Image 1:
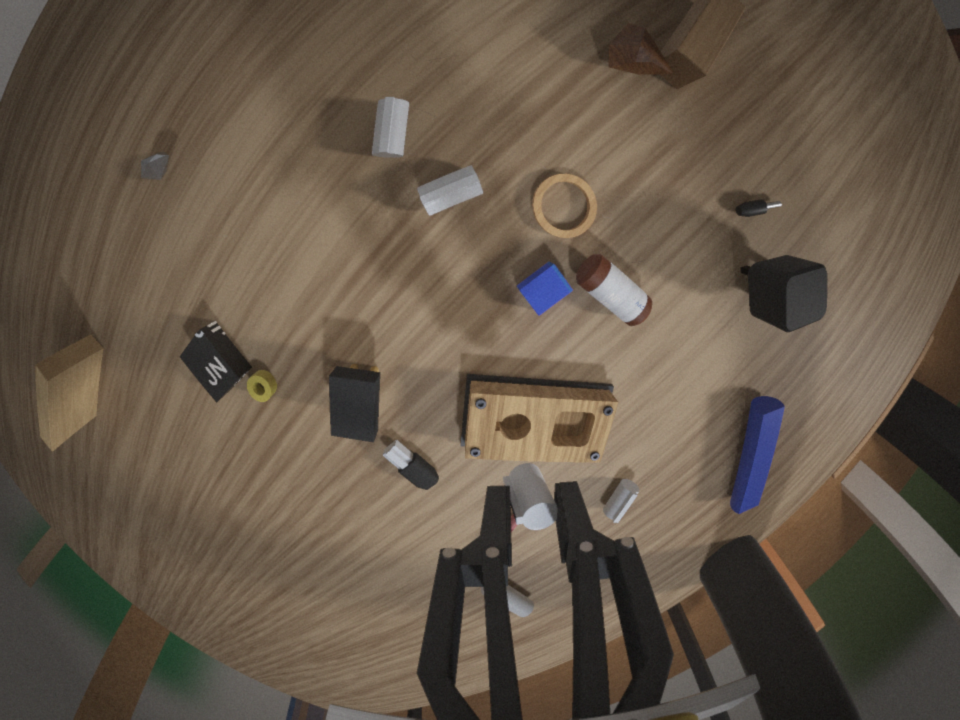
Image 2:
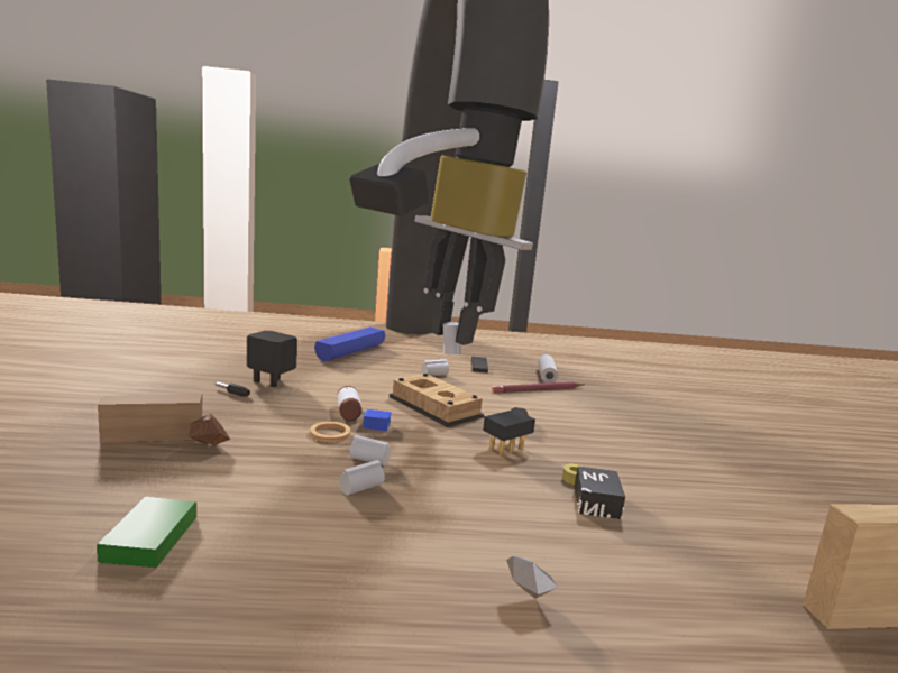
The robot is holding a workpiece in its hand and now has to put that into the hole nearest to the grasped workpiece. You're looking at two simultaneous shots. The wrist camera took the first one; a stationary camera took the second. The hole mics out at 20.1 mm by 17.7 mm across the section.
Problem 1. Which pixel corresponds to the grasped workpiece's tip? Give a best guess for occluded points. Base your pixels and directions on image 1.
(524, 476)

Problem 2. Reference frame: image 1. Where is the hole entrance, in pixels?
(515, 427)

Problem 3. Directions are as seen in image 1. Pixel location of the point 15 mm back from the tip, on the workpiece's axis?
(532, 496)

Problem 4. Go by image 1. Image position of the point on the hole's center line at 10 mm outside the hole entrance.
(517, 437)

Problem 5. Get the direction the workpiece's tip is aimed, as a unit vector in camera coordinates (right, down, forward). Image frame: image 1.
[-0.14, -0.34, 0.93]

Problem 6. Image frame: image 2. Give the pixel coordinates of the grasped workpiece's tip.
(451, 353)

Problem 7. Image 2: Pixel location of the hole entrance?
(446, 394)

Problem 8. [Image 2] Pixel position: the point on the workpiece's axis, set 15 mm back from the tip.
(451, 337)

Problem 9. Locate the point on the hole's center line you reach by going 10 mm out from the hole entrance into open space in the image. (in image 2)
(446, 384)

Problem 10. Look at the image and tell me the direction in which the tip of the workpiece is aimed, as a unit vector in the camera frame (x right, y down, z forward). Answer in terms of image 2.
[0.01, 0.98, 0.21]

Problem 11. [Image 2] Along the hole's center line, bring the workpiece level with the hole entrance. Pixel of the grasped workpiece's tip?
(447, 393)

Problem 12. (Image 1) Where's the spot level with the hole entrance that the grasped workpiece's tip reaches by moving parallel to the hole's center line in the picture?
(514, 429)

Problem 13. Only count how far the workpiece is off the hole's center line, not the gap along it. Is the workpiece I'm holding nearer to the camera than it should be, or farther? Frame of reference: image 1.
It's farther than it should be.

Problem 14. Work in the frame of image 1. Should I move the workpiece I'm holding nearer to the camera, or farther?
I should move it nearer.

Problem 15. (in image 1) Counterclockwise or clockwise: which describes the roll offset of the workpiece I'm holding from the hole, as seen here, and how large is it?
Counterclockwise, 10°.

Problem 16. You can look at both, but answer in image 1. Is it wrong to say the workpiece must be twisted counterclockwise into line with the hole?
Yes

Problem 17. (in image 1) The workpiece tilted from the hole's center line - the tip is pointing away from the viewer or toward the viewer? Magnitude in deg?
Away, 1°

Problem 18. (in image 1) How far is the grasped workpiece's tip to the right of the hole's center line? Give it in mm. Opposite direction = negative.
-1.0

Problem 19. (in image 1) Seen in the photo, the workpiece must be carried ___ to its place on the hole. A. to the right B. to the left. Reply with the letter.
A

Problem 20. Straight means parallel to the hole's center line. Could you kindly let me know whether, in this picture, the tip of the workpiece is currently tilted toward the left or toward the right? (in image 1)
The tip is tilted toward the left.

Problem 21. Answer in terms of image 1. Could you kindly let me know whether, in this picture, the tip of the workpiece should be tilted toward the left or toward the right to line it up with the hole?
The tip should be tilted toward the right.
